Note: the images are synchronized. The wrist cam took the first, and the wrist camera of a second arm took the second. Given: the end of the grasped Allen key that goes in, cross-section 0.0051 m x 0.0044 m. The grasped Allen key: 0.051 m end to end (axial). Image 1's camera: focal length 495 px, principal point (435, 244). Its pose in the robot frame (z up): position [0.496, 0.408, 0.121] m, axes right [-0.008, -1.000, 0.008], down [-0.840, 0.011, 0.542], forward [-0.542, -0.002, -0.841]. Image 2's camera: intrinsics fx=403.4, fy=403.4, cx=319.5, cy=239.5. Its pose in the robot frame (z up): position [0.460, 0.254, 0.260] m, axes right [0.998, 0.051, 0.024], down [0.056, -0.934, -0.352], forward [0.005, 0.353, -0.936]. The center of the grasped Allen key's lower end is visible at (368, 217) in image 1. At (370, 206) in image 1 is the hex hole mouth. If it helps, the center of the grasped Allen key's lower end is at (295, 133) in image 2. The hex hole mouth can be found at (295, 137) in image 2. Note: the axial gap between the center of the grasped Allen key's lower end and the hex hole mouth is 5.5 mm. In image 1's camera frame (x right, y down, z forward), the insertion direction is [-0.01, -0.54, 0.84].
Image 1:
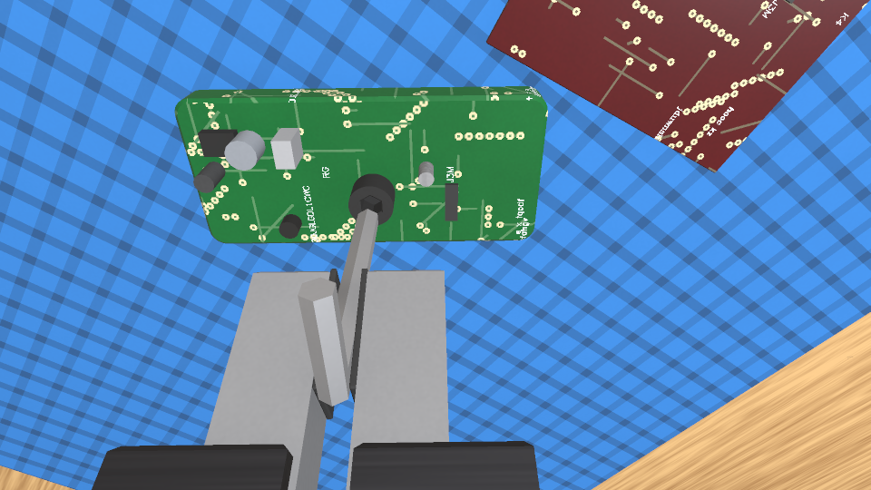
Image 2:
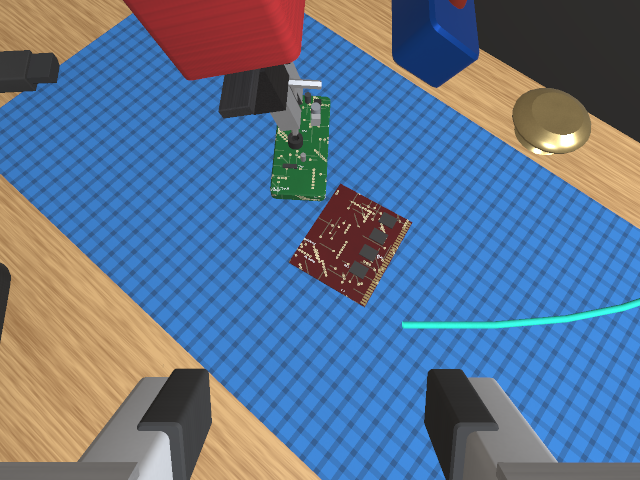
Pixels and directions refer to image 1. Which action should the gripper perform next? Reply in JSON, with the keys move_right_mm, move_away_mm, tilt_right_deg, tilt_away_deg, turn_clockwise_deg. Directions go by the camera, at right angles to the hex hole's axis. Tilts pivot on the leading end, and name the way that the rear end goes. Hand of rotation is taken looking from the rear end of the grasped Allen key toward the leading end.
{"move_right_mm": 0.0, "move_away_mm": 0.0, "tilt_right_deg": 0, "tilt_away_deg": 0, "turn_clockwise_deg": 0}
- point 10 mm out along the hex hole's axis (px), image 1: (366, 228)
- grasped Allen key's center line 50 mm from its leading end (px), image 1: (331, 387)
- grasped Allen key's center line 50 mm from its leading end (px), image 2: (292, 81)
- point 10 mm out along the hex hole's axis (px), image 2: (294, 129)
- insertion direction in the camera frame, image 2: [-0.02, 0.35, 0.94]
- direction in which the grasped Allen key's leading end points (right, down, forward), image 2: [-0.03, 0.35, 0.94]
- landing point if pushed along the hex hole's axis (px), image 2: (295, 137)
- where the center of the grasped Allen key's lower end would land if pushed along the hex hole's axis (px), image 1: (370, 206)
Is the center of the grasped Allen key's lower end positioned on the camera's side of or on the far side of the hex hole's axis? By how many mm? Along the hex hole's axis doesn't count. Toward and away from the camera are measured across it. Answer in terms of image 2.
0.0 mm
